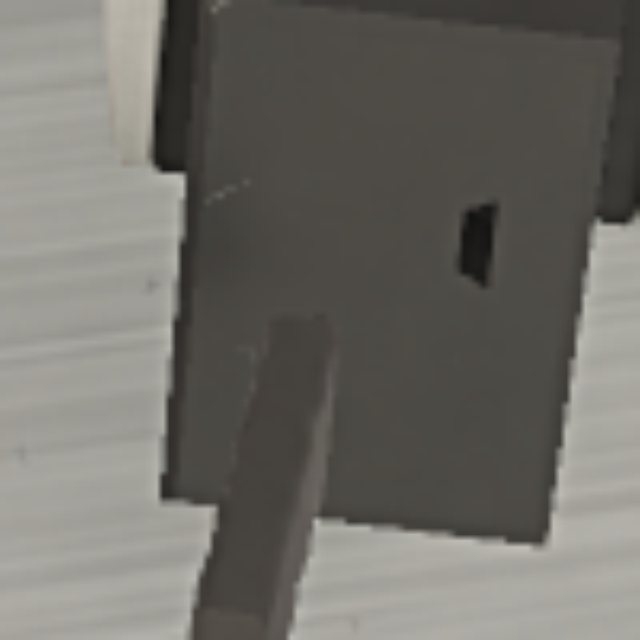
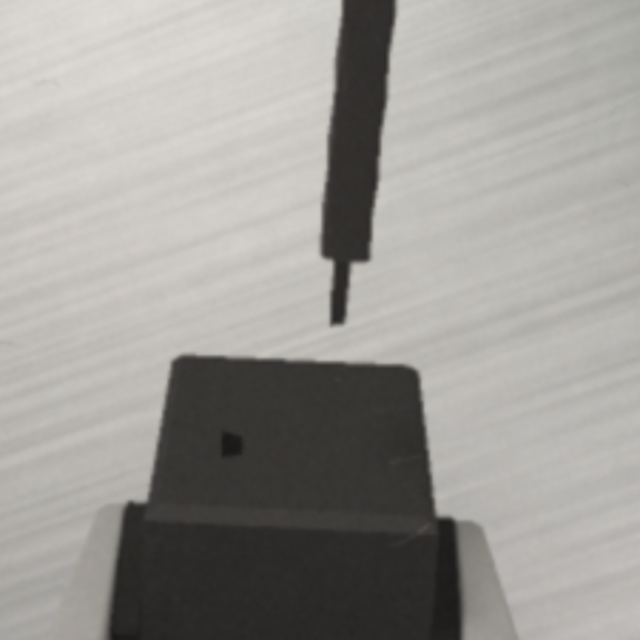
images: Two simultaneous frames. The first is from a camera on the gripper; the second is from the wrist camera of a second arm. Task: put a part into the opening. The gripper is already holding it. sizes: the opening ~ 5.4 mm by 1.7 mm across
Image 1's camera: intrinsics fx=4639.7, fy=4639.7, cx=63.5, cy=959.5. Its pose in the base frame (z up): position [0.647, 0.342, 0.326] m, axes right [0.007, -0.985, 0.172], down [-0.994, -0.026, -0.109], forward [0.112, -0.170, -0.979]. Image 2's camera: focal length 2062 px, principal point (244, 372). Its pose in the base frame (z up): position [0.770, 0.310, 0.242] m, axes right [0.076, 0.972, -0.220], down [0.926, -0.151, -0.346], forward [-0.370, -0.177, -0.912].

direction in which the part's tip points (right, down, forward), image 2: [-0.07, 0.89, 0.45]

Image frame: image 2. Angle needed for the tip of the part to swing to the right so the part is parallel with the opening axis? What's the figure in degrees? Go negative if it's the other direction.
2

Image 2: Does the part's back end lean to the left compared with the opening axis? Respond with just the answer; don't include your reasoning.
no
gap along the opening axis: 11.1 mm

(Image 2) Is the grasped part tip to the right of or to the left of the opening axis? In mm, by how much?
7.9 mm right

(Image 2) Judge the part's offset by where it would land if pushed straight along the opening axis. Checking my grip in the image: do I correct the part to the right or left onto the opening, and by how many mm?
Left, 7.9 mm
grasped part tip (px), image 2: (337, 315)

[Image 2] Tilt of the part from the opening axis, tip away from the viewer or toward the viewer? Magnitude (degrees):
4 degrees away

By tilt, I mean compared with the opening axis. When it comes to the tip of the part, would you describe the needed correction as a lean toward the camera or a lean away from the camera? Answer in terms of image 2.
Toward
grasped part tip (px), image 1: (310, 351)
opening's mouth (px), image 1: (476, 243)
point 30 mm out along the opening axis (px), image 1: (437, 554)
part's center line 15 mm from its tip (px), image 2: (354, 135)
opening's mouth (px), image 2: (232, 443)
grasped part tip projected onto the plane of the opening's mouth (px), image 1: (329, 244)
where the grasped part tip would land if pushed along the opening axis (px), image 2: (329, 442)
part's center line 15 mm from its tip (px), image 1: (275, 490)

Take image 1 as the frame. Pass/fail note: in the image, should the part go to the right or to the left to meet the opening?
To the right

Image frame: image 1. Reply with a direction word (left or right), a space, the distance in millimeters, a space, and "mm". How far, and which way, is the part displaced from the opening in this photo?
left 7.8 mm

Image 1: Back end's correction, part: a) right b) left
a

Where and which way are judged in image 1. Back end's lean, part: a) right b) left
b

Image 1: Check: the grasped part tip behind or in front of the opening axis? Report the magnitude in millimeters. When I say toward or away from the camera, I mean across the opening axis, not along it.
1.3 mm behind

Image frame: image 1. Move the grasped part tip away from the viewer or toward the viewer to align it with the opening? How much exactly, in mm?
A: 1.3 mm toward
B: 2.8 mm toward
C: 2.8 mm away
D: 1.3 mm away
A
